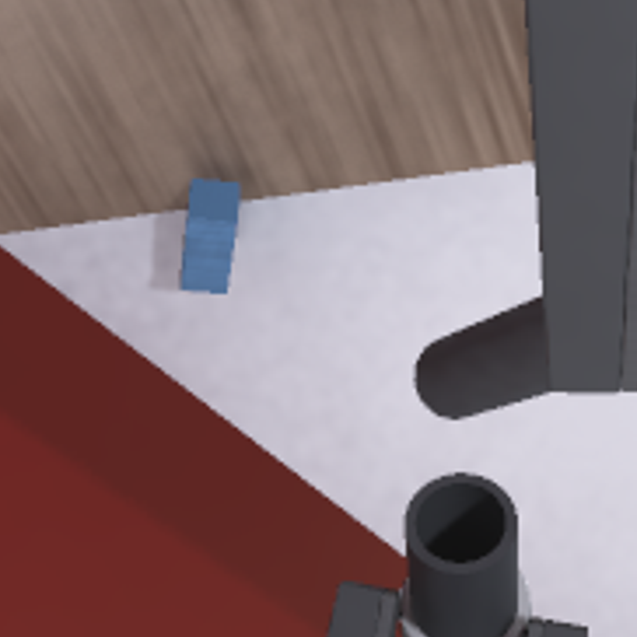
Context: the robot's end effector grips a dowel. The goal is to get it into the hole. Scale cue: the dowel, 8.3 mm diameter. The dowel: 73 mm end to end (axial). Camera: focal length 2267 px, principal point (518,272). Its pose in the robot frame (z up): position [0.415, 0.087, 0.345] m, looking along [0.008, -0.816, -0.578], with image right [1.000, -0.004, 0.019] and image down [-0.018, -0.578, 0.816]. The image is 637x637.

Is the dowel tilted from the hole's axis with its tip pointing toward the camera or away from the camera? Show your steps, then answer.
Tip at (454,377)
20 mm back along its center line: (518,354)
If it were straight, that would be at (448,261)
The difference has a component of 78.0 px toward the camera
At about 9.05 px/mm, that's 78.0 / 9.05 = 8.6 mm
Its tail end leans asin(8.6 / 20) = 25° that way, so its tip points away from the camera
Answer: Away
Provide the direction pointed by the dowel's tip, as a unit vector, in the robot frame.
[-0.32, -0.85, -0.43]
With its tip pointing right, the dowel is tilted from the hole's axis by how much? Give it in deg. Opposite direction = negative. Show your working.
Tip at (454,377)
20 mm back along its center line: (518,354)
If it were straight, that would be at (448,261)
The difference has a component of 65.2 px right
At about 10.91 px/mm, that's 65.2 / 10.91 = 6.0 mm
Its tail end leans asin(6.0 / 20) = 17° that way, so its tip points left
Answer: -17
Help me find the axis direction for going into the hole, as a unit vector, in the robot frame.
[0.00, -1.00, -0.01]
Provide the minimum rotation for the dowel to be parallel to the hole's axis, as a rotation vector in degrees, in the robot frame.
[-25, 0, 19]
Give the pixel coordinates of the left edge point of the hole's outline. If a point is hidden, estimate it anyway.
(415,525)
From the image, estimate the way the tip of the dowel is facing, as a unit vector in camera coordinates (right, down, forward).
[-0.32, 0.15, 0.94]
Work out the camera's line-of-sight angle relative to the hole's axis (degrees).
29 degrees
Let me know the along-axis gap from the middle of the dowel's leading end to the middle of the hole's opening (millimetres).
29.8 mm
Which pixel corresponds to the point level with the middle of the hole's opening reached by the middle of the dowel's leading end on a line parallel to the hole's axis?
(461,522)
